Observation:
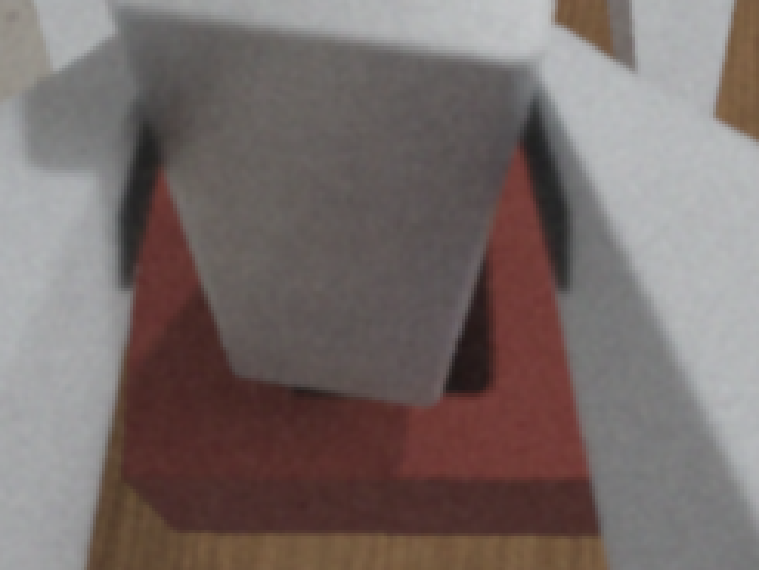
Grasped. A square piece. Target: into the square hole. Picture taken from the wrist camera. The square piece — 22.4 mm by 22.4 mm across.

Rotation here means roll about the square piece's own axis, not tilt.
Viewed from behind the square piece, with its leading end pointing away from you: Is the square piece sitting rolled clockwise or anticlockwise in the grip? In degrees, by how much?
8 deg clockwise
